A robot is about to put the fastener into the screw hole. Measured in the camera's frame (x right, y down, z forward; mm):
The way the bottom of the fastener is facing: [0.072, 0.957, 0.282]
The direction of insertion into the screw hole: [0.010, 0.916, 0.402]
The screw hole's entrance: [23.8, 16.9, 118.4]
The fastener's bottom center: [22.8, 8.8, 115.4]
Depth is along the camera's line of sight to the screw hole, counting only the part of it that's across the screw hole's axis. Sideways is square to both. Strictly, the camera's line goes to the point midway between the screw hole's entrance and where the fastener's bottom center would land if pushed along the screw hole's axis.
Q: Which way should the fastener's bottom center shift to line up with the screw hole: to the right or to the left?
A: Right
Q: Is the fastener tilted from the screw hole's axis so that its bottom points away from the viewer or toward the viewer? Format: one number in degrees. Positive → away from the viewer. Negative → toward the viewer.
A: -6.3
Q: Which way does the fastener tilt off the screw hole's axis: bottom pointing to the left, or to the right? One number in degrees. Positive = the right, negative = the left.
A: 5.0
